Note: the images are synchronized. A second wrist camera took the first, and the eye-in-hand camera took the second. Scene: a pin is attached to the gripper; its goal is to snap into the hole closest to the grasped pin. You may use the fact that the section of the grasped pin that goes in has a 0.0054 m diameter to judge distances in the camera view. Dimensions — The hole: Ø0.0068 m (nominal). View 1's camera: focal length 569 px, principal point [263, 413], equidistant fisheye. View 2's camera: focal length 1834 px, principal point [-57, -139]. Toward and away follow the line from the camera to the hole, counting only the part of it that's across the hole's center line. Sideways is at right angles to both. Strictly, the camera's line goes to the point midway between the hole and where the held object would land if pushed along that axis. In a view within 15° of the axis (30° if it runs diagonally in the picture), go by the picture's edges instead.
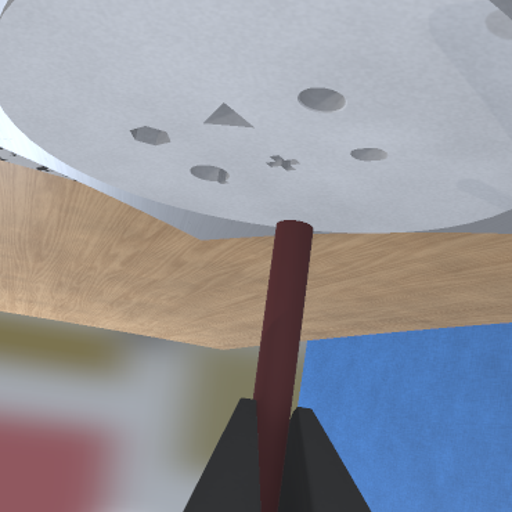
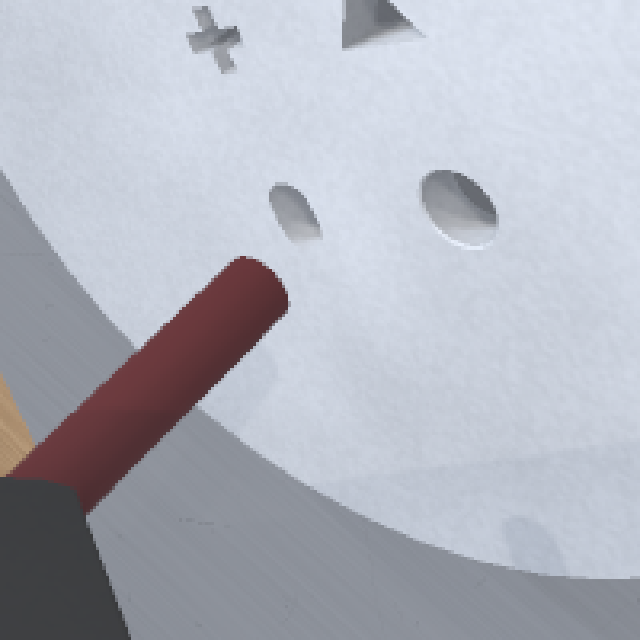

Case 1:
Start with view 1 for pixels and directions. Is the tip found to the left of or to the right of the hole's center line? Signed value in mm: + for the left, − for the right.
1.3

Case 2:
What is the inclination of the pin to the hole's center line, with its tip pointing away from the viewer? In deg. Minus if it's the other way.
2

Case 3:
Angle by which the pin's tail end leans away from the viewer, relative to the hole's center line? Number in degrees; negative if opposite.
-2

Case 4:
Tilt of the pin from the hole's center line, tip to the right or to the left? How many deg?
left, 1°

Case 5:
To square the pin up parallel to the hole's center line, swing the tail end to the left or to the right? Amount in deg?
left, 1°

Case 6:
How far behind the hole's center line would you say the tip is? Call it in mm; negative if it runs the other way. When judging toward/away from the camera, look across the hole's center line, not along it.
5.7
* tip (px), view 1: [294, 227]
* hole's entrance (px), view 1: [322, 100]
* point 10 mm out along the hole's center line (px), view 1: [314, 159]
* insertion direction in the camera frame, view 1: [0.15, -0.99, 0.00]
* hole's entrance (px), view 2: [457, 209]
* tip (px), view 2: [258, 287]
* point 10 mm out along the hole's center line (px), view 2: [386, 276]
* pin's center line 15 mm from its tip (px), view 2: [135, 408]
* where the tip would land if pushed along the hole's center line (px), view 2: [396, 166]
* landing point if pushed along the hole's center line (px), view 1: [310, 118]

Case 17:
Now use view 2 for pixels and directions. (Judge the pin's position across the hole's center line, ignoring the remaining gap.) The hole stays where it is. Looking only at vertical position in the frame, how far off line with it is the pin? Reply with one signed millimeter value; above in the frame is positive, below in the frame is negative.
+5.6 mm

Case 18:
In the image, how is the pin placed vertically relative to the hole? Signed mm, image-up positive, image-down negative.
+5.6 mm
